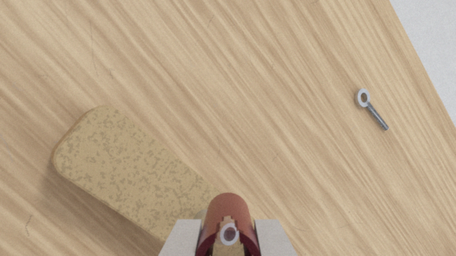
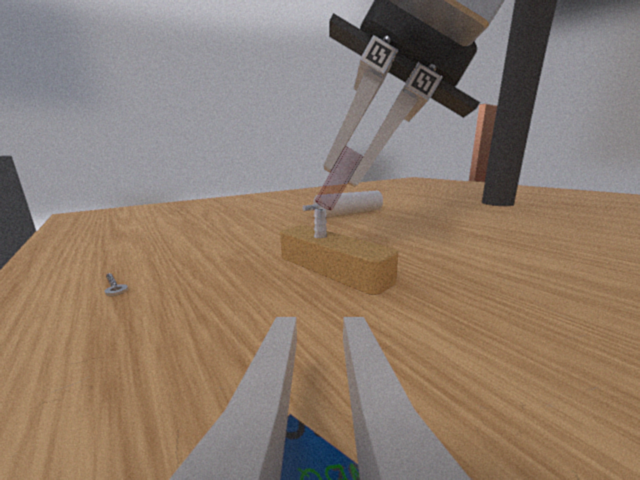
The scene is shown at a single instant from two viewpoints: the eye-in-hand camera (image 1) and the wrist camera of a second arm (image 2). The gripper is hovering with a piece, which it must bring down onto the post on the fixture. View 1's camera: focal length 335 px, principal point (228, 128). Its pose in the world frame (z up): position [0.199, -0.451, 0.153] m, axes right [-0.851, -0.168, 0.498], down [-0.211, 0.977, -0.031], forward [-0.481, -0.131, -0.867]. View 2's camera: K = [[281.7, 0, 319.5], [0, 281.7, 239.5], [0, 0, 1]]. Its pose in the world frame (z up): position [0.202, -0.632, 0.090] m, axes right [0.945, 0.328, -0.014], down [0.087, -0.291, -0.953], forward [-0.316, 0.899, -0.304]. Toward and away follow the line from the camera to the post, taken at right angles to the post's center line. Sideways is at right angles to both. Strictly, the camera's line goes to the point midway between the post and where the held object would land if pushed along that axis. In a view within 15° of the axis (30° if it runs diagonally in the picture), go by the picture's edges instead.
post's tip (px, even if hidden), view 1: (229, 234)
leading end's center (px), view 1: (228, 213)
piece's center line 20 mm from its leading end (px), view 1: (228, 230)
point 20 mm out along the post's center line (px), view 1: (261, 249)
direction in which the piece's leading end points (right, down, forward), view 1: [0.00, 0.00, 1.00]
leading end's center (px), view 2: (323, 205)
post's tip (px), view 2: (320, 209)
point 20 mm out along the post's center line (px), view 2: (319, 183)
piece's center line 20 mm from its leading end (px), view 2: (337, 181)
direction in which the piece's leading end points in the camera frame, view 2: [-0.48, 0.82, 0.30]
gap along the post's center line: 5.1 mm
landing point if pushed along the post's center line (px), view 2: (323, 212)
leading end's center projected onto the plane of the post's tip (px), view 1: (221, 210)
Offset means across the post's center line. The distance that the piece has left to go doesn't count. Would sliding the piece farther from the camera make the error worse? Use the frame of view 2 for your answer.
No
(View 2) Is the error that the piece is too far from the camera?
No
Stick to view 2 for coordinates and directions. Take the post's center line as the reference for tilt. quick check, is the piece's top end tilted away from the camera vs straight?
no
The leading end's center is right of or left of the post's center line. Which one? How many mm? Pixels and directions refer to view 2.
2.4 mm right
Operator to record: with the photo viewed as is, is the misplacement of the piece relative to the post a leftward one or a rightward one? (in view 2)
Rightward
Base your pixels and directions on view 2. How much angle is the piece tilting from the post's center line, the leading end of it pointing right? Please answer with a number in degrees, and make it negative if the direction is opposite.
-30
